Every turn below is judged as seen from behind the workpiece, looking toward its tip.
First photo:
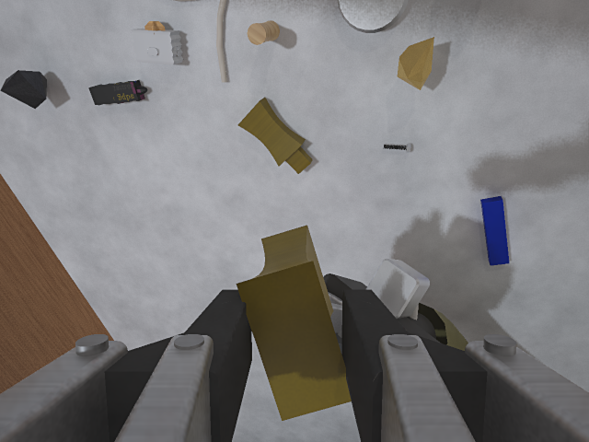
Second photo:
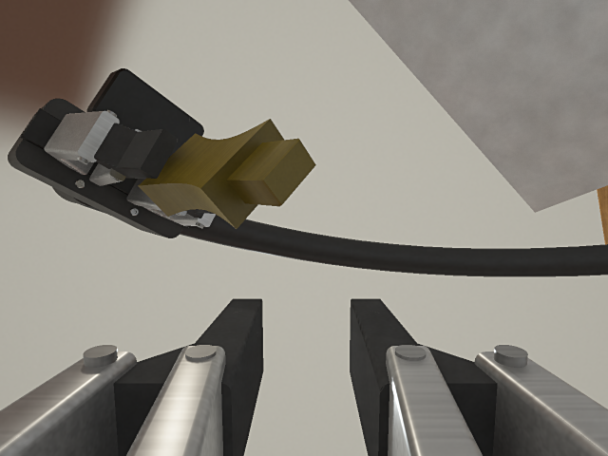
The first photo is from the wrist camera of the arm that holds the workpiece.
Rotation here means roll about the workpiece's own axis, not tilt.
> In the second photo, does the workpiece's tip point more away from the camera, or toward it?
Toward
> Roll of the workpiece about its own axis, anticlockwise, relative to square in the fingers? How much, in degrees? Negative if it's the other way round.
16.9
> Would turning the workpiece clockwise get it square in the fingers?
Yes
